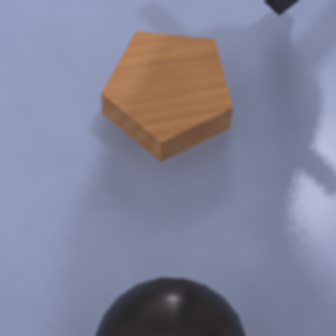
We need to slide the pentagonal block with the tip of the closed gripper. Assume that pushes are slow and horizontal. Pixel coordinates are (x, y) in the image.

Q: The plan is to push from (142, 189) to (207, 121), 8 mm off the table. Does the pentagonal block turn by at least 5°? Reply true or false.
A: true
